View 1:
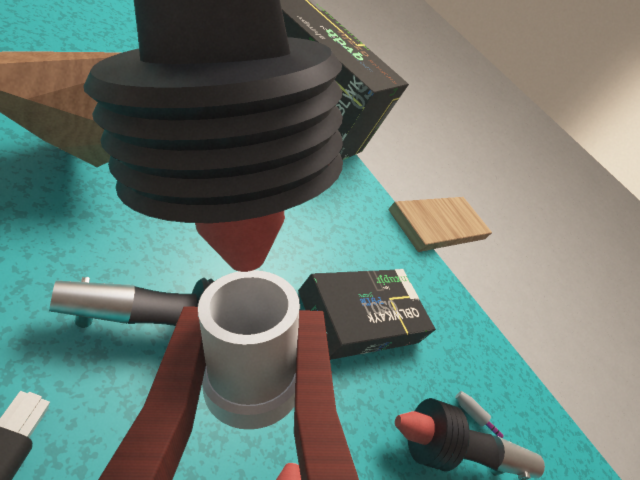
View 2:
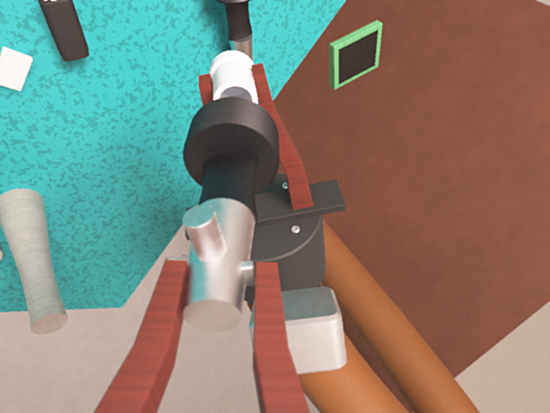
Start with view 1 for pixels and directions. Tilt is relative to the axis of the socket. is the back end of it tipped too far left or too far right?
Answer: left

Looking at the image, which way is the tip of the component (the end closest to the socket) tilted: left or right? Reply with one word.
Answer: right

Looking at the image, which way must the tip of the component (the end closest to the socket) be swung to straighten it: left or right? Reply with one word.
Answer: left

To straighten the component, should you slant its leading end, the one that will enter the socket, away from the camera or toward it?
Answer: away

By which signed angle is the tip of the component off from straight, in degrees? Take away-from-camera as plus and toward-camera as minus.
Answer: -6°

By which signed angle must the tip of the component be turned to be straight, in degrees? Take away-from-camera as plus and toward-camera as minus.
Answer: +6°
